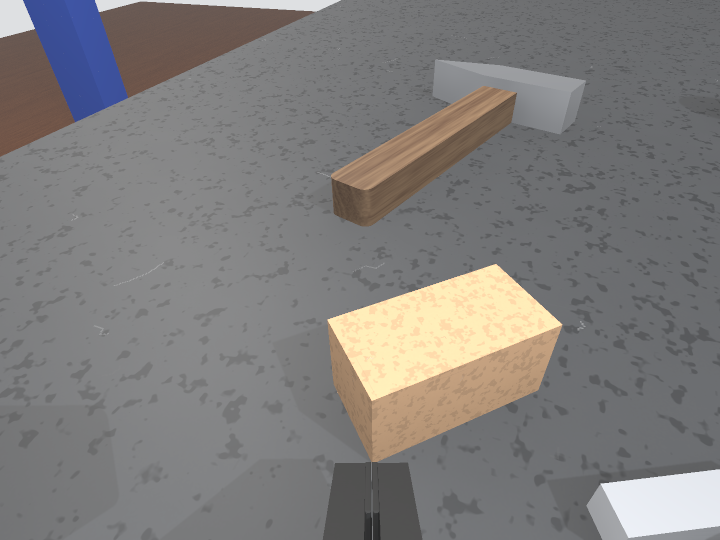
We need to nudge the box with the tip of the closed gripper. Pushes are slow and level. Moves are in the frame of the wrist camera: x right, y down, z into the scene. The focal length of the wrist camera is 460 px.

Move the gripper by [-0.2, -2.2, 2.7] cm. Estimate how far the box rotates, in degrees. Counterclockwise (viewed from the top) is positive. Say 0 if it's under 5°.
-17
